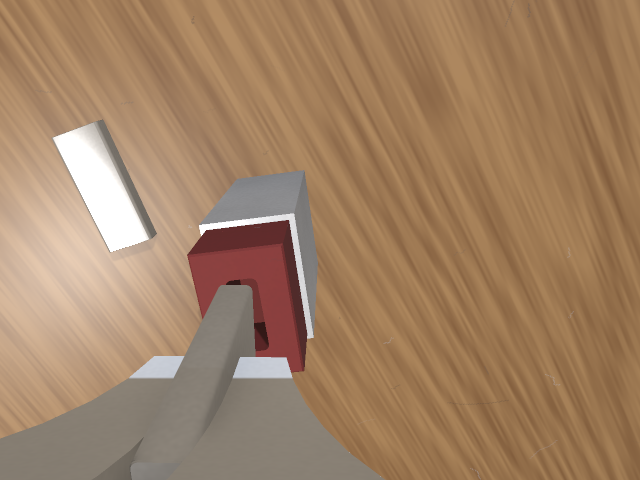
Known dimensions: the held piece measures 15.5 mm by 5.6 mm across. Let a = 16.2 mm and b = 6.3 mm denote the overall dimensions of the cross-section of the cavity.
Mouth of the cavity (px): (247, 316)
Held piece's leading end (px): (237, 326)
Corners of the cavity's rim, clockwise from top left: (224, 281), (256, 277), (270, 349), (239, 352)
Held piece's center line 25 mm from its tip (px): (201, 429)
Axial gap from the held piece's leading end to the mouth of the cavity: 13.9 mm
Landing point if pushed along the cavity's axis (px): (250, 291)
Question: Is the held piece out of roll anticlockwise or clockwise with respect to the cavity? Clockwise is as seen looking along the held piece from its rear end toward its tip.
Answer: Clockwise
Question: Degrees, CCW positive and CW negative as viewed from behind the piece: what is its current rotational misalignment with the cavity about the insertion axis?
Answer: -7.6°
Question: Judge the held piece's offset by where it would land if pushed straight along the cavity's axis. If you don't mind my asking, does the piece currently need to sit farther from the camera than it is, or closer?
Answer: farther
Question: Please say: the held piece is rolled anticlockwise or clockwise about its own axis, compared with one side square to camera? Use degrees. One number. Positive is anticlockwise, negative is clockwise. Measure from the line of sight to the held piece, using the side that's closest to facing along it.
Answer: 20.2
